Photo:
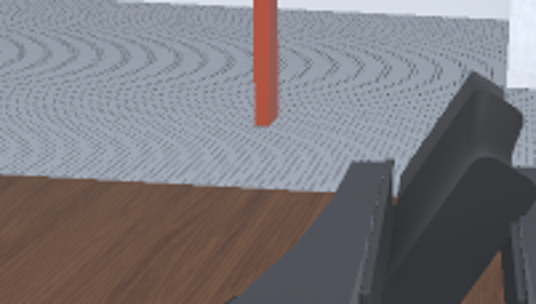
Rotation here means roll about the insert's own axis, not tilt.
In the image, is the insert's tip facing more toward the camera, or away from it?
away
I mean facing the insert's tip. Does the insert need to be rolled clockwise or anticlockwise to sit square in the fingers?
clockwise
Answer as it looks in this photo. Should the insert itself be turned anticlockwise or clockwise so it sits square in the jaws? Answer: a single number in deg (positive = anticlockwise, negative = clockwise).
31
